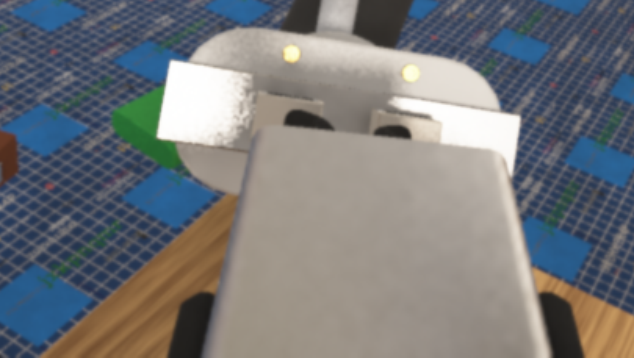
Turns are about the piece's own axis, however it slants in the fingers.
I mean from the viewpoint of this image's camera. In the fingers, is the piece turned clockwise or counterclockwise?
clockwise
